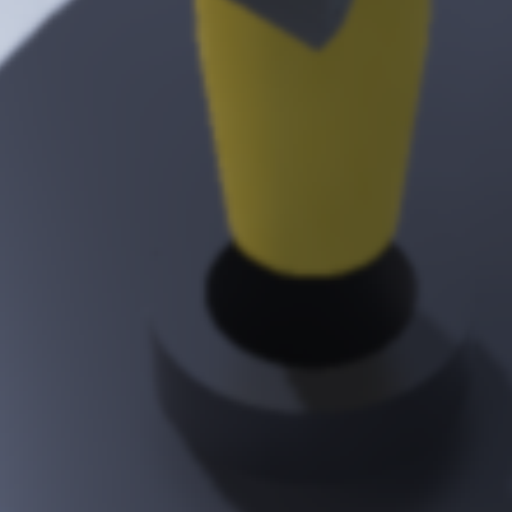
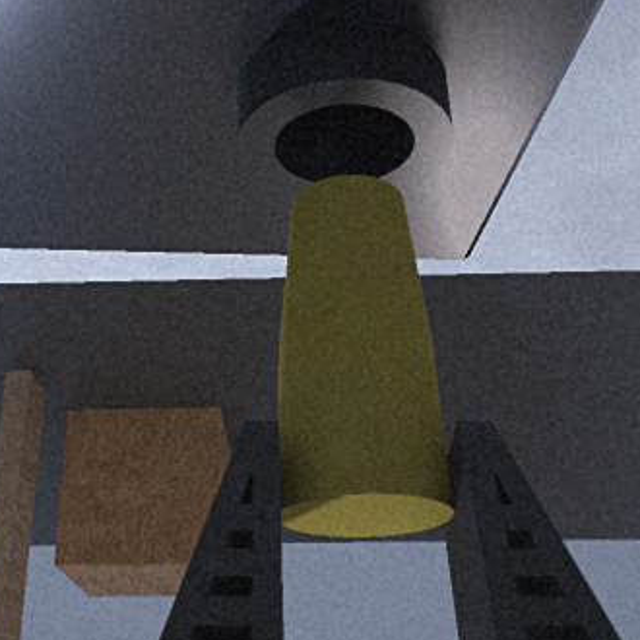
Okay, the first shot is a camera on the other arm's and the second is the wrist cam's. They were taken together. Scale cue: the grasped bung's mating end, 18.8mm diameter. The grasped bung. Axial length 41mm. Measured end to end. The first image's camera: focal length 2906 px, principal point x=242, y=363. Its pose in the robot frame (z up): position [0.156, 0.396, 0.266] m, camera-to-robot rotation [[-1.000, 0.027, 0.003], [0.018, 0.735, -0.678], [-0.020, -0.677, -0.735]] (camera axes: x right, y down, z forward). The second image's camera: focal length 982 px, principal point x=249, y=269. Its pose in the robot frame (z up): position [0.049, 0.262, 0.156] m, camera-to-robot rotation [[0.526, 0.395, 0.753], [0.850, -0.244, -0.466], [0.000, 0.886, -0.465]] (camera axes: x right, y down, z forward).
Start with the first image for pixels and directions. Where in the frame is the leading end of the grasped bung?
x=313, y=214
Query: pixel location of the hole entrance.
x=311, y=290
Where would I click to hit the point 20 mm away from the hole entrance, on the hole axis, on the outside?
x=310, y=125
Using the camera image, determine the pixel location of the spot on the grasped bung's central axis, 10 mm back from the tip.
x=313, y=130
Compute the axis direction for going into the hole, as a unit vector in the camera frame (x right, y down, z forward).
[0.02, 0.68, 0.74]
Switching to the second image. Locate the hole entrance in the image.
x=344, y=146
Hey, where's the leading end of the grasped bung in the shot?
x=347, y=205
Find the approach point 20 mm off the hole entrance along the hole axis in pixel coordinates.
x=351, y=276
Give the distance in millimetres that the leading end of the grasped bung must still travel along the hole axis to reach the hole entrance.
10 mm
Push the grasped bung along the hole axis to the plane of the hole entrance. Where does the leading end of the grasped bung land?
x=344, y=145
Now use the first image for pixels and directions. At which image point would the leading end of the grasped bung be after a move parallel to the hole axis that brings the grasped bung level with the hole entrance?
x=313, y=291
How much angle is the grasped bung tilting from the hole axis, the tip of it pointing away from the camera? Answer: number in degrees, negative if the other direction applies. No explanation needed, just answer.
0
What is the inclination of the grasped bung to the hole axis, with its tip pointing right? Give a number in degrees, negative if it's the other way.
0
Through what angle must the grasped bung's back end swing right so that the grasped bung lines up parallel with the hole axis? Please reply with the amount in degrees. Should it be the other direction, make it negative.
0
